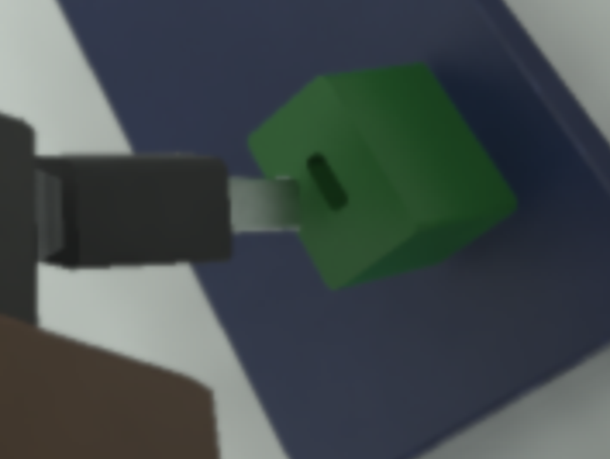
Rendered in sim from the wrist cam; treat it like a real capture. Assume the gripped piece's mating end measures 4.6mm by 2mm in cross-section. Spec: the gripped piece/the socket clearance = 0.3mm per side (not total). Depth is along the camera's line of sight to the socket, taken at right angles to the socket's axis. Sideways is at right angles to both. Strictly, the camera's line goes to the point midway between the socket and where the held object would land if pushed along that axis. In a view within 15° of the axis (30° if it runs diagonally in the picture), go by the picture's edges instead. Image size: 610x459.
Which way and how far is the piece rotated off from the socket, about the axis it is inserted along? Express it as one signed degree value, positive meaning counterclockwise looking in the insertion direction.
-31°
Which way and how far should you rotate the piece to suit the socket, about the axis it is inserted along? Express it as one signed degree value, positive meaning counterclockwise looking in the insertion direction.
+31°
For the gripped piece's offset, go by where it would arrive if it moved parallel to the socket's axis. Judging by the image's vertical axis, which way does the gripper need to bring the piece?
Up
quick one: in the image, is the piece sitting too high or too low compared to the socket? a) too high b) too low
b
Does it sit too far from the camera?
Yes.
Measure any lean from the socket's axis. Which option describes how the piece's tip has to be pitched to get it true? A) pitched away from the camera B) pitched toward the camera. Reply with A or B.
A
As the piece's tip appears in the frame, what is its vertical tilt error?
Tip tilted down
